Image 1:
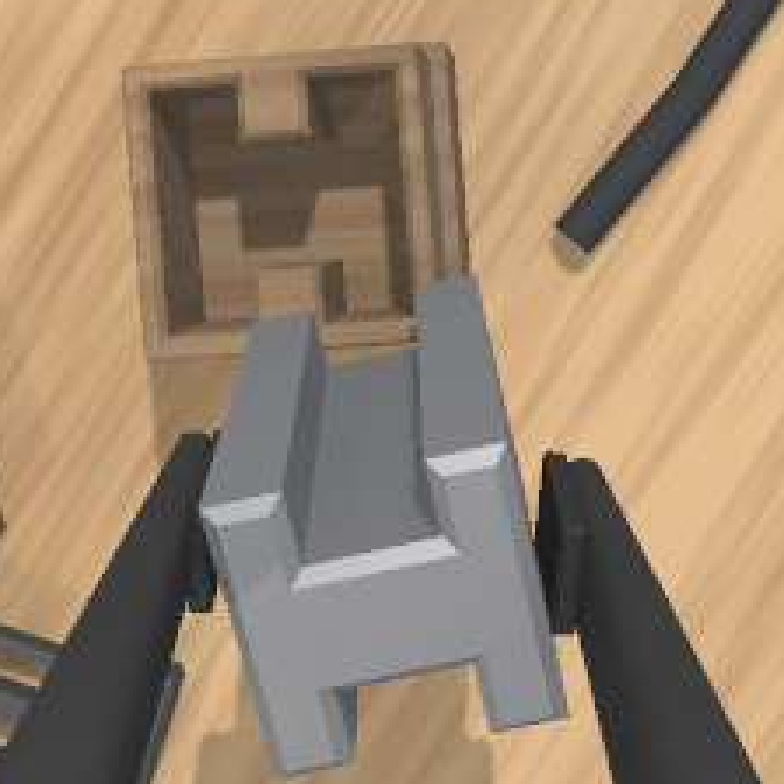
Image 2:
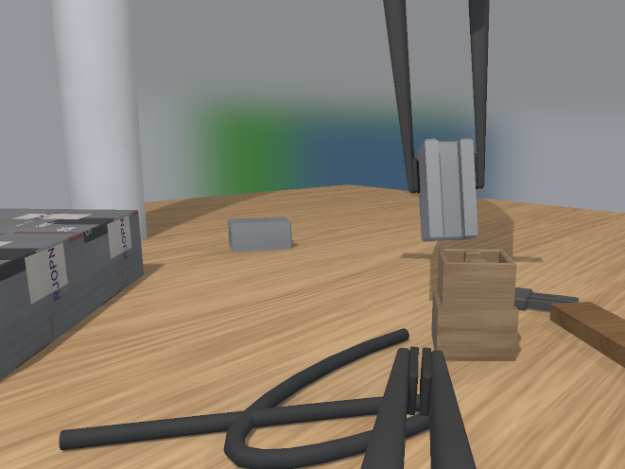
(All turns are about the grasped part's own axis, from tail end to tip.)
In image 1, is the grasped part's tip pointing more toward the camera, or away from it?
away

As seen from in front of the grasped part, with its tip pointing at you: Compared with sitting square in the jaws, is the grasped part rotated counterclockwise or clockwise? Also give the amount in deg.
17.5° clockwise

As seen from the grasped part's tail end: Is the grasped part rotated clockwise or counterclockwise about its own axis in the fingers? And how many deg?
17.5° counterclockwise
